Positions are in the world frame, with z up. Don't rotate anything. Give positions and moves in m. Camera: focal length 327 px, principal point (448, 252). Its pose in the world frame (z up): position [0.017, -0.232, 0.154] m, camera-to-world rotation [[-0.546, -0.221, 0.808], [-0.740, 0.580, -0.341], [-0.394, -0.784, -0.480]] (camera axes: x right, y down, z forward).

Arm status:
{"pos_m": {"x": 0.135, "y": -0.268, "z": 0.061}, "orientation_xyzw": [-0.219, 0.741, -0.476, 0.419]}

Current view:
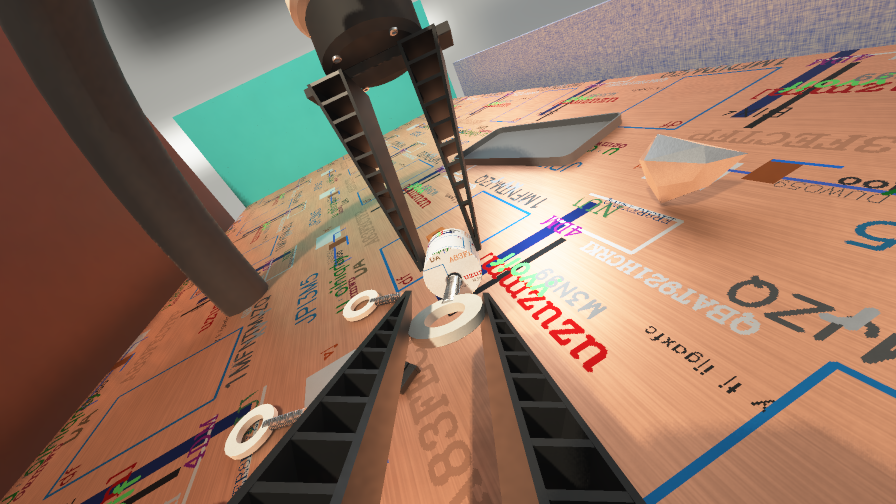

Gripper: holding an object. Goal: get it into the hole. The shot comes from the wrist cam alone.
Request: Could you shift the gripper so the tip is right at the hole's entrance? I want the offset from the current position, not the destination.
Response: {"x": 0.000, "y": 0.000, "z": 0.000}
